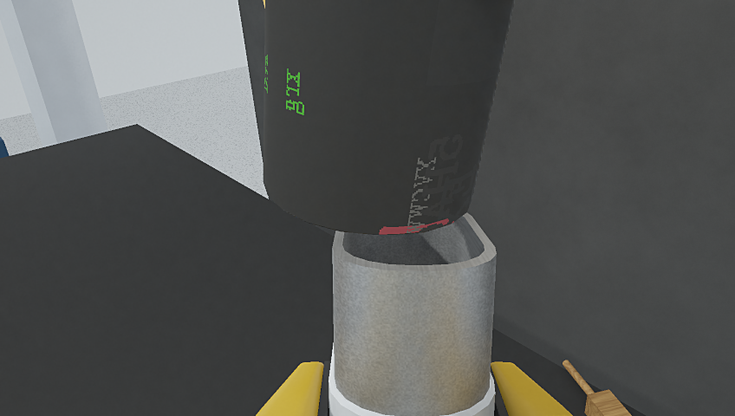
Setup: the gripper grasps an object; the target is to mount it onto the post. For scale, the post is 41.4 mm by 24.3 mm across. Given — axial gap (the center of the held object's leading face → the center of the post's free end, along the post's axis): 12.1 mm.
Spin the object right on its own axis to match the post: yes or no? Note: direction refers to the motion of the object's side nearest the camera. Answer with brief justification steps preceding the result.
Across its leading end, its midline runs from (263, 154) to (449, 159)
Matched to the post, that would run from (265, 147) to (452, 166)
So it's rolled about 9° right
Answer: no
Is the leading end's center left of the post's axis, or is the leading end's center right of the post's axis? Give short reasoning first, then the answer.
Leading end at (359, 157), post at (409, 229)
Gap along the axis ≈ 12.1 mm
Pushed straight on, it lands at (359, 229)
Its miss has a component of 49.3 px left
Scale that way ≈ 6.02 px/mm
Offset = 49.3 / 6.02 = 8.2 mm
Answer: left
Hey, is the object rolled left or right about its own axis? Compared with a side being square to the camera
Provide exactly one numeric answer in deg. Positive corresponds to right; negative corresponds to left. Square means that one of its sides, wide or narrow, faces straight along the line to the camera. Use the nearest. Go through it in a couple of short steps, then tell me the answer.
Across its leading end, its midline runs from (263, 154) to (449, 159)
Square to the camera, that would run from (265, 147) to (452, 166)
So it's rolled about 10° right
Answer: +10
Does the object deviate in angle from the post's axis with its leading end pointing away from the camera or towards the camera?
away
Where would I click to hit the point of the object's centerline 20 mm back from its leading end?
(372, 30)
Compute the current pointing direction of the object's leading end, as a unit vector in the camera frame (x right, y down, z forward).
[-0.10, 0.87, 0.48]
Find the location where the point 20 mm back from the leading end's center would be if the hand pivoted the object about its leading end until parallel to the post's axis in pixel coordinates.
(359, 27)
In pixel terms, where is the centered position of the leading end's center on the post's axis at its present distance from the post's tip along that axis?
(410, 157)
